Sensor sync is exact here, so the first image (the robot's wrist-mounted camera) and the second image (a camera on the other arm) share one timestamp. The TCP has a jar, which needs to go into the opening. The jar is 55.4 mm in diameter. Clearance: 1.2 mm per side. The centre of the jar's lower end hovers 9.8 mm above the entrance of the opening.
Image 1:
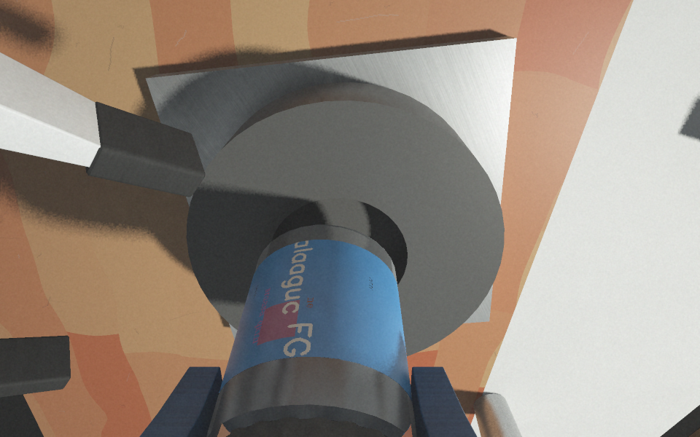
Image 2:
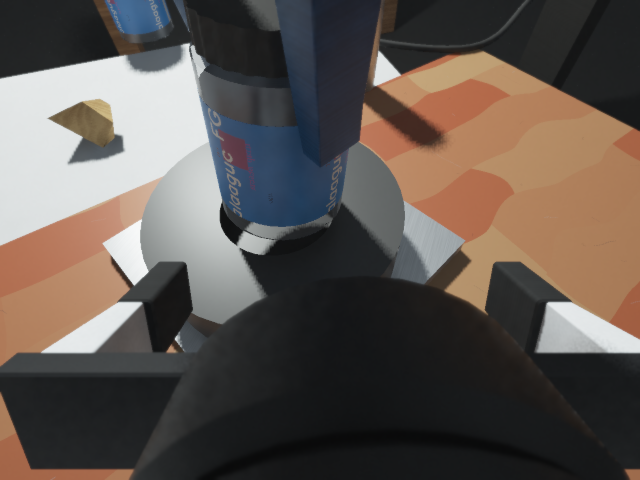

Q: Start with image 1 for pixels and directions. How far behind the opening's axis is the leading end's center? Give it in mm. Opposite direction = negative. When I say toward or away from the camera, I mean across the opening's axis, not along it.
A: 2

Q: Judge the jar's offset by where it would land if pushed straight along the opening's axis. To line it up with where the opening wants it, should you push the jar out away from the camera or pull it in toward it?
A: Pull in

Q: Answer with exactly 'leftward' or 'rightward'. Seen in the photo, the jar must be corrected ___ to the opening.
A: rightward

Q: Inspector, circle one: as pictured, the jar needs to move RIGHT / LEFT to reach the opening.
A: Right

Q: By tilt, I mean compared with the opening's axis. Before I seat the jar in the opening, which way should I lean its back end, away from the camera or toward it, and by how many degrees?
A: Toward the camera, by 6 degrees.

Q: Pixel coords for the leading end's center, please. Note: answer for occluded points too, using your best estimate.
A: [326, 277]

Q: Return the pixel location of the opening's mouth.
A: [338, 259]

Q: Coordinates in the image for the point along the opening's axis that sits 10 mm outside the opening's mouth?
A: [337, 274]

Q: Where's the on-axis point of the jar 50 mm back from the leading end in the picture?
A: [317, 395]

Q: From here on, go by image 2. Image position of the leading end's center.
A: [282, 197]

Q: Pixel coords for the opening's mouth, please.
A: [277, 207]

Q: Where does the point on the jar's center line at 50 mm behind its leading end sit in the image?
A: [279, 98]

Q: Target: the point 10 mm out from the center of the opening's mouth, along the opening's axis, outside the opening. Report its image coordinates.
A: [274, 193]

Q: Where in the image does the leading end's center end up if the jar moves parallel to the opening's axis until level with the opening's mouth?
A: [285, 211]

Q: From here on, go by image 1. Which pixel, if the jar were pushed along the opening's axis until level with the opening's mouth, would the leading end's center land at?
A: [327, 262]
